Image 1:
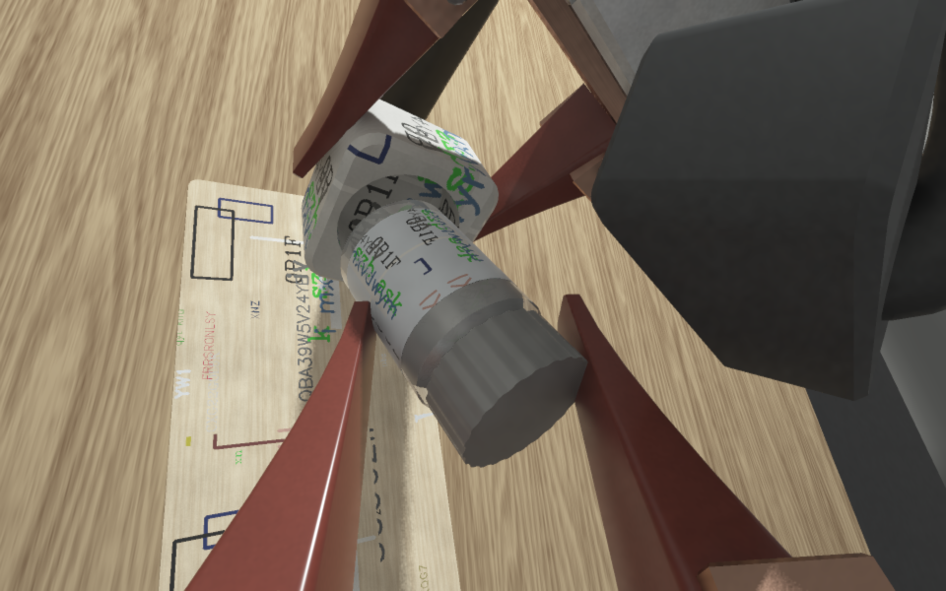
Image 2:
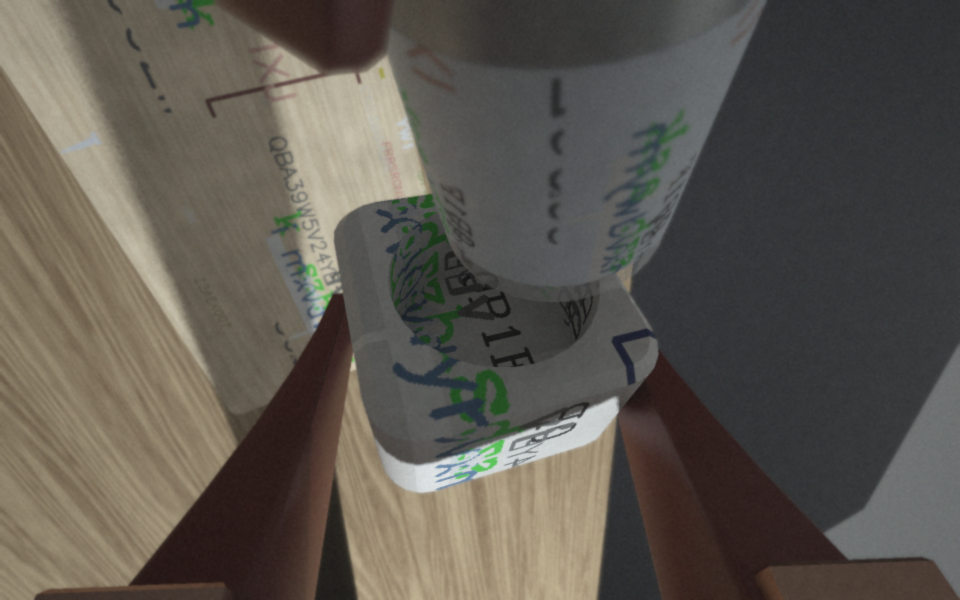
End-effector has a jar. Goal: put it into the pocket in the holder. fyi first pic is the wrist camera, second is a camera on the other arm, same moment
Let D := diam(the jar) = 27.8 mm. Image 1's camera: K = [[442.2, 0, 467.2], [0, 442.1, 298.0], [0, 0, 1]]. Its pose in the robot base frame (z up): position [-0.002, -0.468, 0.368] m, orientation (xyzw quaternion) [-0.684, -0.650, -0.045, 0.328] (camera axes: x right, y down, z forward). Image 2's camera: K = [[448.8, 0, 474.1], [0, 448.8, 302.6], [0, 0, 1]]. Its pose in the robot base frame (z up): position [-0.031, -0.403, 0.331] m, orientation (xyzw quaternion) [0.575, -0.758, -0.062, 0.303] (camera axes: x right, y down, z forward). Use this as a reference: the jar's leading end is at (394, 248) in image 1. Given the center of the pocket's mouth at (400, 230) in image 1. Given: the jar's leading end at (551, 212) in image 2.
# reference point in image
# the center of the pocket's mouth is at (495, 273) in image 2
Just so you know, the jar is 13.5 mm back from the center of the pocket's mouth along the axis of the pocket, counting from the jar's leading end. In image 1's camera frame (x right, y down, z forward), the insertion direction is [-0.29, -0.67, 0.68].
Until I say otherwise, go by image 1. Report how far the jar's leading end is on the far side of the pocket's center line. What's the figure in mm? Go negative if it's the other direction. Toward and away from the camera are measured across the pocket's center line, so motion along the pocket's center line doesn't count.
-5.3
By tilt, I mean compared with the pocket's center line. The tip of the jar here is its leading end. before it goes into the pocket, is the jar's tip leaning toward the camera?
yes
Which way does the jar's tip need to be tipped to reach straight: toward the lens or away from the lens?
Away from the lens, by 3°.
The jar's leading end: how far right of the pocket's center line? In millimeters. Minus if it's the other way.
-2.8
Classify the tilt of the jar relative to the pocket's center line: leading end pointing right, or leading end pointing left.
left
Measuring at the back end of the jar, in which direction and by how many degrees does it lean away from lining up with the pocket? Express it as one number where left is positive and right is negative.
-15°
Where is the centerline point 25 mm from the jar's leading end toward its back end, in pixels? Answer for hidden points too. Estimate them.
(448, 315)
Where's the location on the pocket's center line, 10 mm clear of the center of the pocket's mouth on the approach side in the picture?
(407, 253)
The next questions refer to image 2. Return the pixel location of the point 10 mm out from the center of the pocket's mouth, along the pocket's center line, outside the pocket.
(502, 226)
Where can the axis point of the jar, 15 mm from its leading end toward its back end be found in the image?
(554, 121)
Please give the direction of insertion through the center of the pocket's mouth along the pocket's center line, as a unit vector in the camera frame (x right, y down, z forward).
[-0.07, 0.60, 0.80]
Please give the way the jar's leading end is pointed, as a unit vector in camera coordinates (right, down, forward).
[0.13, 0.43, 0.89]
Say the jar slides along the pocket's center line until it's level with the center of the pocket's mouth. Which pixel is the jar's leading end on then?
(533, 278)
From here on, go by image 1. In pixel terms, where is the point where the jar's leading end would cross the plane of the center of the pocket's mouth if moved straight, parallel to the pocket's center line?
(385, 217)
